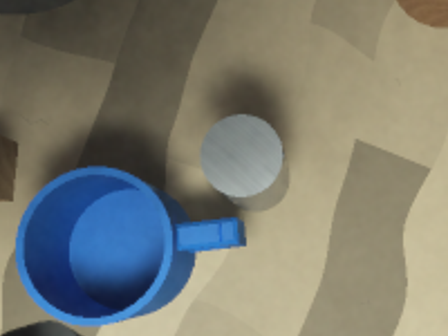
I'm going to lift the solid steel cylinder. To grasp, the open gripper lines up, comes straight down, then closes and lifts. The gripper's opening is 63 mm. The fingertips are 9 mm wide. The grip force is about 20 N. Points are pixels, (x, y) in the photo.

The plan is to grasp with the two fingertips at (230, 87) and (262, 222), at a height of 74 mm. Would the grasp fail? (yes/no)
no
